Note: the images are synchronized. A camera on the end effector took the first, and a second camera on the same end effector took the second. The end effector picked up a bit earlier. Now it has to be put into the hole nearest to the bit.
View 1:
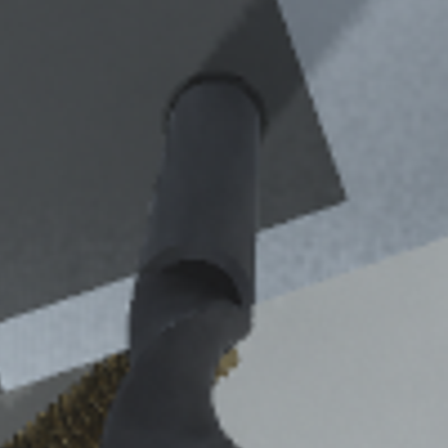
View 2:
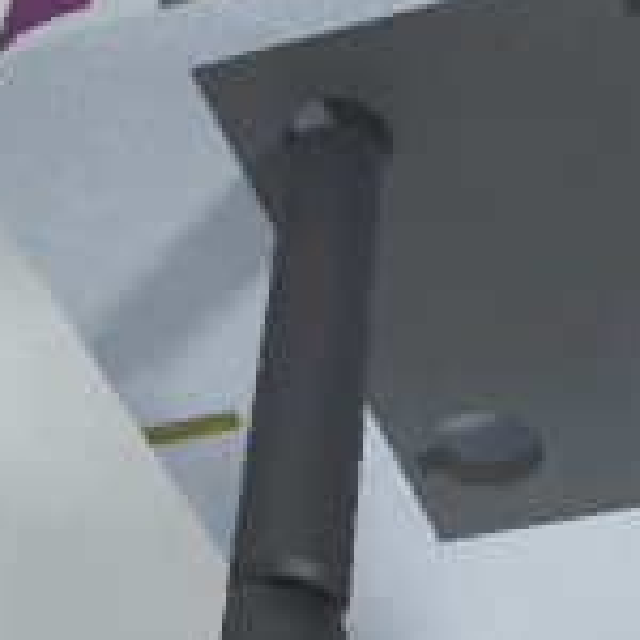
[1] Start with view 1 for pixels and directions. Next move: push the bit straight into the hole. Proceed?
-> Yes. It's lined up and straight, so guide it straight in.
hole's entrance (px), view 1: [215, 121]
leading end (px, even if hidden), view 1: [215, 124]
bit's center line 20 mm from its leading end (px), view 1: [202, 226]
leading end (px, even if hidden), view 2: [336, 155]
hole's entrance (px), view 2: [338, 142]
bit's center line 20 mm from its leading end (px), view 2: [308, 412]
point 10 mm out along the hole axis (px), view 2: [324, 259]
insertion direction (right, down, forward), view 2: [0.07, -0.68, 0.73]
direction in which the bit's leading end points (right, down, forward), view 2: [0.06, -0.68, 0.73]
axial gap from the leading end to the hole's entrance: 1.1 mm
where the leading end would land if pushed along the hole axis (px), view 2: [338, 143]
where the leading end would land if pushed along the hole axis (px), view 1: [215, 120]
